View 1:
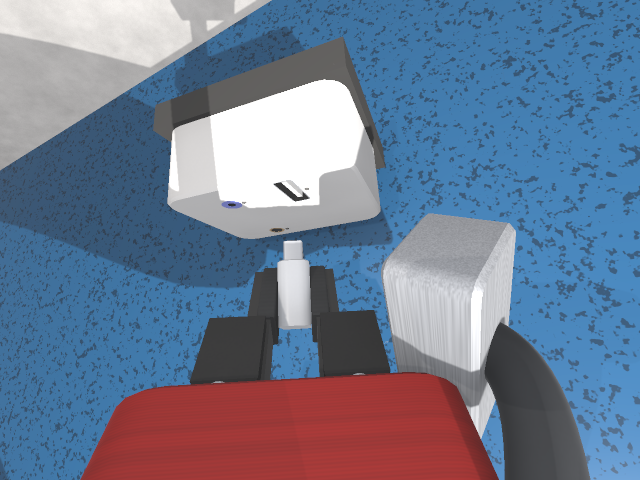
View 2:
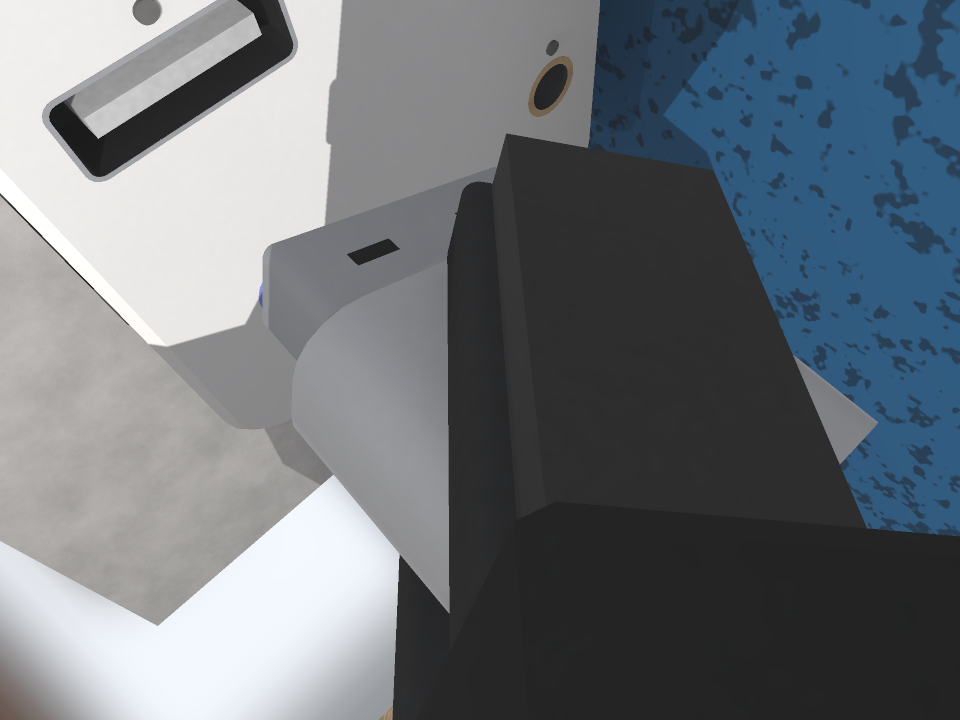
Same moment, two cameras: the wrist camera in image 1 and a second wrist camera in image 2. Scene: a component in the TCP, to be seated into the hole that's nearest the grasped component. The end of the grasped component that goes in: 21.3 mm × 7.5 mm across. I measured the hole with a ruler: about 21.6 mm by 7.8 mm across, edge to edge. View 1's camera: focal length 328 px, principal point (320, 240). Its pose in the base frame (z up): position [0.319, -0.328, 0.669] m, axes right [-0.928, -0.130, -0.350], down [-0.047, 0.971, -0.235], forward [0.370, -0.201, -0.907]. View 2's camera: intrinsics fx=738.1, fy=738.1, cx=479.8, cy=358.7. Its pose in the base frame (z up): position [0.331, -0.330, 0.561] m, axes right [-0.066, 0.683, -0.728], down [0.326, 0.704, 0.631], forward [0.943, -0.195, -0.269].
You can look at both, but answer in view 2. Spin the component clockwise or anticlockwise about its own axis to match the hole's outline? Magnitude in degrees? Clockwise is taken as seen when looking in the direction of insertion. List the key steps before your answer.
Across its leading end, its midline runs from (260, 288) to (488, 201)
Matched to the hole, that would run from (270, 325) to (492, 162)
So it's rolled about 22° clockwise
=> Anticlockwise, 22 degrees
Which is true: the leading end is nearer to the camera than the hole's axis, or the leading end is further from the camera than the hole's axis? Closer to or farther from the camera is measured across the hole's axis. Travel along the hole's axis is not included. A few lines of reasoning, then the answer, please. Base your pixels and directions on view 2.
View 2: leading end at (387, 239), hole at (182, 79)
View 1: leading end at (293, 247), hole at (292, 191)
Let g be the gap along the axis, d the offset away from view 2's camera, and s the offset downward in view 2
s ≈ -1.3 mm
In view 2 it looks 17.0 mm out along the axis: 0.62 g + 0.78 d + 0.01 s = 17.0
In view 1 it looks 23.7 mm out along the axis: 0.91 g + 0.28 d - 0.3 s = 23.7
Solving: g = 25.0 mm, d = 1.9 mm
=> Further
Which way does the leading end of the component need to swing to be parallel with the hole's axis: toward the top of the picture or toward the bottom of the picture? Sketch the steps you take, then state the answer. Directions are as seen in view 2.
Leading end at (387, 239)
10 mm back along its center line: (474, 322)
If it were straight, that would be at (477, 320)
The difference has a component of 3.8 px toward the bottom of the picture
At about 14.37 px/mm, that's 3.8 / 14.37 = 0.3 mm
Its tail end leans asin(0.3 / 10) = 2° that way, so its leading end points toward the top of the picture
=> Down
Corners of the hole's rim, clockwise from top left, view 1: (273, 183), (290, 179), (310, 198), (294, 201)
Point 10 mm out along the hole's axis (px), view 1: (293, 212)
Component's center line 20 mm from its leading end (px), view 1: (295, 294)
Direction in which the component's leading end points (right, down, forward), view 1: [-0.05, -0.95, 0.30]
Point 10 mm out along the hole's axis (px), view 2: (248, 138)
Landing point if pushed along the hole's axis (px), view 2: (206, 80)
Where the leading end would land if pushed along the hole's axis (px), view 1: (291, 193)
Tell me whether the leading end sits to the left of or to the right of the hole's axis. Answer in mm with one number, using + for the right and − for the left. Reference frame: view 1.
-0.5
